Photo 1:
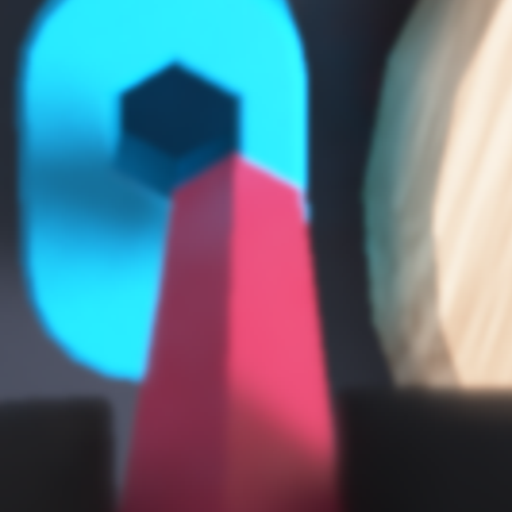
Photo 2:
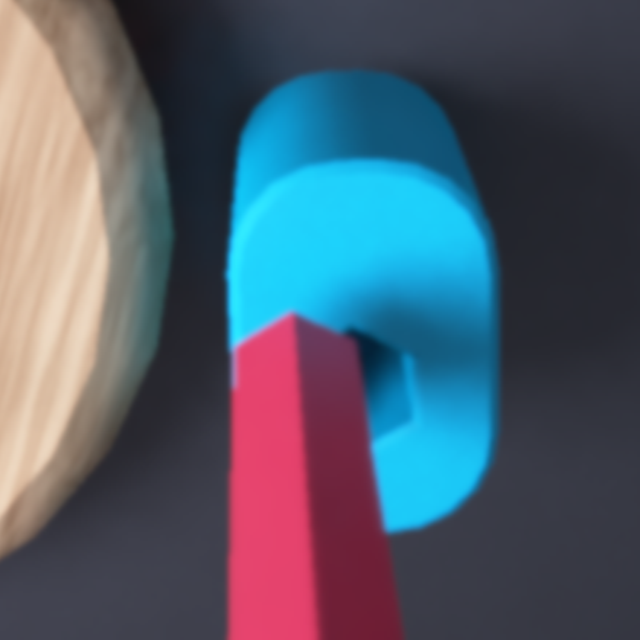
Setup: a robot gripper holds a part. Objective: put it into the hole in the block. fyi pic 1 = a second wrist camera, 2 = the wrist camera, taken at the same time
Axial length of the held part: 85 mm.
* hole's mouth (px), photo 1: [173, 133]
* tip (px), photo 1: [238, 226]
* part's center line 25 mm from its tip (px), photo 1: [236, 311]
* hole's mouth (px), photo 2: [354, 393]
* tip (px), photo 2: [296, 375]
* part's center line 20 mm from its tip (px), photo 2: [305, 501]
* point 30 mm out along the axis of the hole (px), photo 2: [375, 586]
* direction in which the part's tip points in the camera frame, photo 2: [0.03, -0.19, 0.98]
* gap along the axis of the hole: 0.009 m
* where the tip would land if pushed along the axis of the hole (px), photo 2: [295, 332]
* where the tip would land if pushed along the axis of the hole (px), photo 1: [236, 201]
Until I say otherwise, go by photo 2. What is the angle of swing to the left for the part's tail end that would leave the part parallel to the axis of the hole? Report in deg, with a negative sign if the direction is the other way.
1
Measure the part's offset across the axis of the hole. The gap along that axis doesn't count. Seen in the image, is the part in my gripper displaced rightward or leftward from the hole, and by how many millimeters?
Leftward, 5 mm
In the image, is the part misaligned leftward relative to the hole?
Yes
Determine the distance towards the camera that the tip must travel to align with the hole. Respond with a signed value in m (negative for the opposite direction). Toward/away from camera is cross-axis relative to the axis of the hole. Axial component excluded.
-0.006
